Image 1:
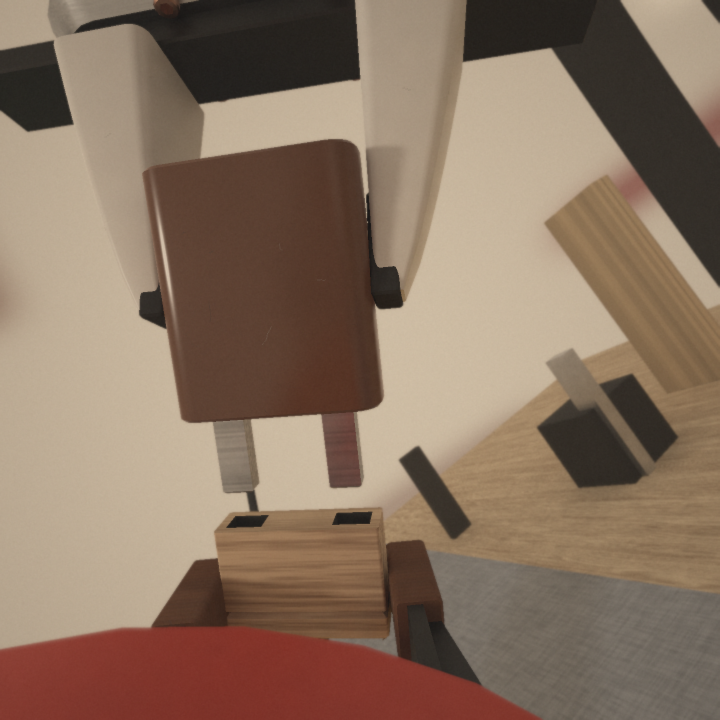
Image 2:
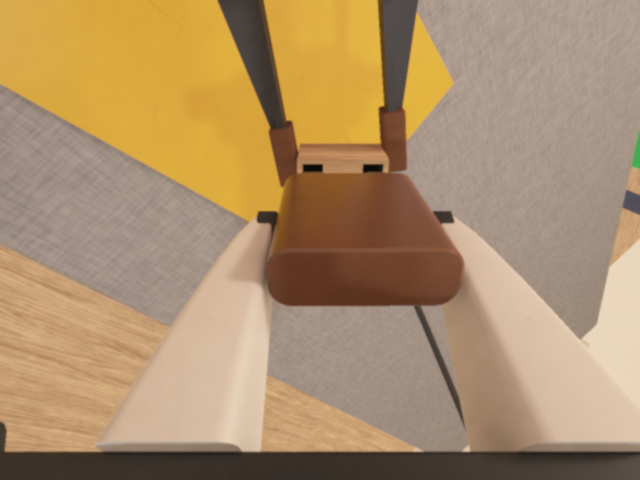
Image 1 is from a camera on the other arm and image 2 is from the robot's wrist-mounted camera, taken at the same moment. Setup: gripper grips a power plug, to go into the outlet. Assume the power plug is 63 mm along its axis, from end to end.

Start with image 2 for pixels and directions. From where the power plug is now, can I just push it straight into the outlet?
Yes. It's lined up and straight, so push it straight in.
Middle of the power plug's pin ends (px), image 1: (293, 487)
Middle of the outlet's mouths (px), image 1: (299, 519)
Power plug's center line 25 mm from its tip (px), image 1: (278, 365)
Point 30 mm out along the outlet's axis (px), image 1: (281, 375)
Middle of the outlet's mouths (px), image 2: (342, 171)
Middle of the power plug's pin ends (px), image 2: (344, 177)
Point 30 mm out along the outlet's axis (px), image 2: (348, 202)
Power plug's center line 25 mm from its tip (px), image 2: (350, 205)
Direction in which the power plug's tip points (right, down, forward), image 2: [-0.01, -0.48, 0.88]
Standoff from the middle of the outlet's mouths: 7.0 mm
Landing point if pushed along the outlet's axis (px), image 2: (343, 171)
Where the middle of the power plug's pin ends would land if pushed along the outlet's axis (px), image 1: (297, 519)
